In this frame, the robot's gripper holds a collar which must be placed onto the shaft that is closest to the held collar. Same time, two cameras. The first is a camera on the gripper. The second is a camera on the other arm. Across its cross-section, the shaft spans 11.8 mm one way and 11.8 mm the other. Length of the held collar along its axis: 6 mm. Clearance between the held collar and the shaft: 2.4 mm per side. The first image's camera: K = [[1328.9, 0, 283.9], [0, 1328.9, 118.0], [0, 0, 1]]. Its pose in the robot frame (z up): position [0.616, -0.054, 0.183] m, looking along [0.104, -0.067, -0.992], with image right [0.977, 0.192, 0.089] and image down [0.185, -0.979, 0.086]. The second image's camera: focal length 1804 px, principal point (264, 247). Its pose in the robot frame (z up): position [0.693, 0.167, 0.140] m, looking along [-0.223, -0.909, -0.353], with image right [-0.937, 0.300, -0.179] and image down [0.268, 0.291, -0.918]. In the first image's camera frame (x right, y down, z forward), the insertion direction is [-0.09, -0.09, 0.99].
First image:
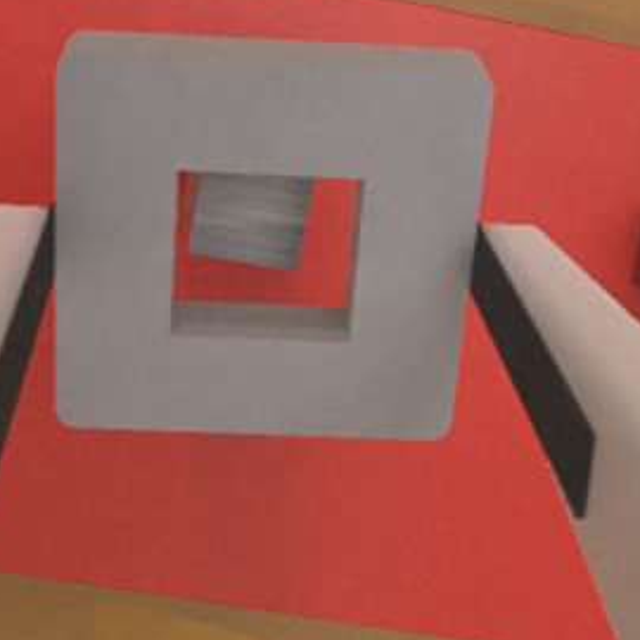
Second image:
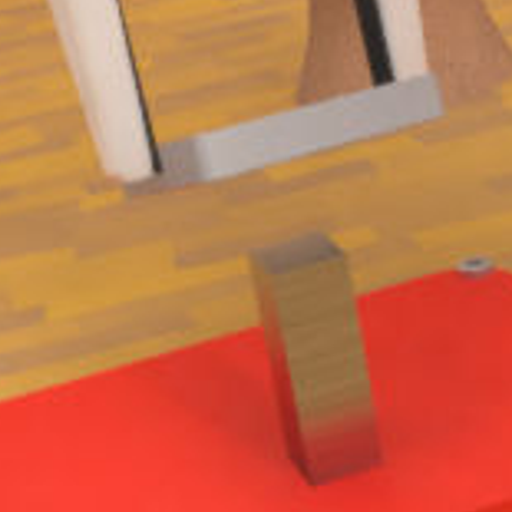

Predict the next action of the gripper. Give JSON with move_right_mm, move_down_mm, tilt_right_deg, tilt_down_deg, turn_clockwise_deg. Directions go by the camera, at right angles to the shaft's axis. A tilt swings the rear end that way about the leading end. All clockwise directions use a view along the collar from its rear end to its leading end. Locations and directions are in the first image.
{"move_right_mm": -0.1, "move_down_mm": 0.4, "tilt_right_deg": 3, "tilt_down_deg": -17, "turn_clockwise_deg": 9}
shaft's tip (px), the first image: (253, 207)
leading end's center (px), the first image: (264, 226)
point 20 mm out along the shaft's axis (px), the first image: (267, 241)
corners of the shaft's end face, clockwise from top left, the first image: (208, 142), (318, 163), (296, 271), (187, 252)
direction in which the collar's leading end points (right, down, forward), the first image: [-0.03, -0.37, 0.93]
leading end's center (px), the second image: (279, 159)
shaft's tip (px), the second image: (296, 252)
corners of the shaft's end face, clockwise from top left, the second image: (247, 251), (320, 230), (346, 253), (270, 275)
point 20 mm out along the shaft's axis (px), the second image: (272, 125)
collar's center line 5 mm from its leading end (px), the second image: (270, 126)
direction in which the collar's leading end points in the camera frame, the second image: [0.26, 0.96, 0.07]
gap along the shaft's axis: 14.8 mm
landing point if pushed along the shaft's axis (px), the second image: (297, 253)
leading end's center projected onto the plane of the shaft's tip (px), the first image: (253, 203)
